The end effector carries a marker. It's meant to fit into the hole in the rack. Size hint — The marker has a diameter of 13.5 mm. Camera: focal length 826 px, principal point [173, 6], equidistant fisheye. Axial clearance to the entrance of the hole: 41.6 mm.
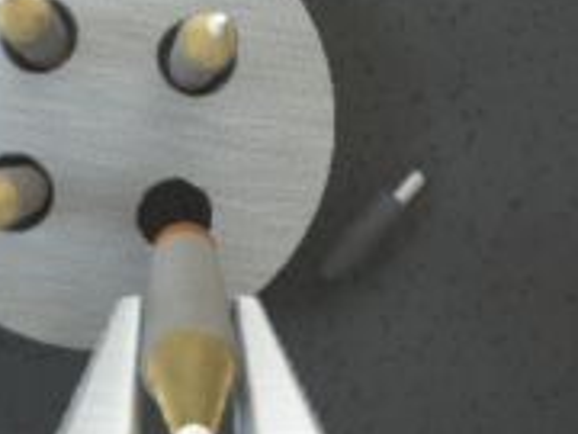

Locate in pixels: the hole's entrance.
[175, 216]

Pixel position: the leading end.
[184, 253]

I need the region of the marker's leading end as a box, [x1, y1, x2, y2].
[156, 226, 212, 279]

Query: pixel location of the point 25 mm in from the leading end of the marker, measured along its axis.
[186, 288]

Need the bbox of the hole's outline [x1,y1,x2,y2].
[136, 179, 213, 254]

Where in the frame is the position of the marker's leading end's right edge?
[212, 253]

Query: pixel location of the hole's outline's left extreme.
[136, 216]

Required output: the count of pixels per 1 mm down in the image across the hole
3.8

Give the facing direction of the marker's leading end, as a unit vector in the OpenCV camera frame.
[0.00, 0.04, 1.00]

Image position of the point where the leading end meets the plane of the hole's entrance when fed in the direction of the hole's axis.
[174, 233]

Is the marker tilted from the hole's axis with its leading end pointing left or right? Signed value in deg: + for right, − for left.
3

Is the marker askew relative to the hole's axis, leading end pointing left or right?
Right

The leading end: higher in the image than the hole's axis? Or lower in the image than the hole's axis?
Lower

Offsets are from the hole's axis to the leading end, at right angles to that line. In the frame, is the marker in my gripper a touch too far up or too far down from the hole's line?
down

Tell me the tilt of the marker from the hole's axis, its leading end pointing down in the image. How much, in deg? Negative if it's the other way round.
-7

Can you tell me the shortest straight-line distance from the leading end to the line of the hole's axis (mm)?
4
